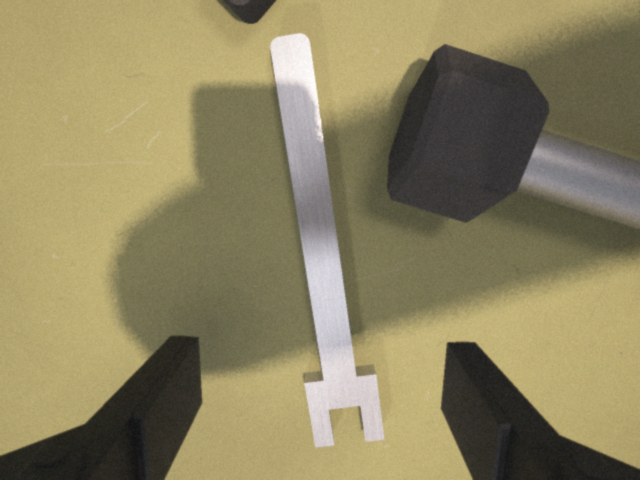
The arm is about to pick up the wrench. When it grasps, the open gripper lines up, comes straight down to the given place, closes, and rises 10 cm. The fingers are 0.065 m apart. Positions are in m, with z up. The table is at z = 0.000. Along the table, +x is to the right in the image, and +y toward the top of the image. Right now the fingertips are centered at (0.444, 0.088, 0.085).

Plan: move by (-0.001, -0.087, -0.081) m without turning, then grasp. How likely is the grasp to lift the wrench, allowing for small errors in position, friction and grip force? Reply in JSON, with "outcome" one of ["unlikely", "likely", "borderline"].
{"outcome": "borderline"}

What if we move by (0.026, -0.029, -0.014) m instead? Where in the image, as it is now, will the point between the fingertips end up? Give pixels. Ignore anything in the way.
(404, 430)

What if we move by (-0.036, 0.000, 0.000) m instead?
(188, 371)

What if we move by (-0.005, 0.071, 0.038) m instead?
(279, 53)

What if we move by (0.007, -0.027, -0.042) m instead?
(341, 376)

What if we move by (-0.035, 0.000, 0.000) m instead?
(193, 371)

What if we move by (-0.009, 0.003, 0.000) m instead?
(286, 361)

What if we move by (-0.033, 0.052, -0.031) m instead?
(220, 171)

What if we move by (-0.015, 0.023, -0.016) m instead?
(271, 272)
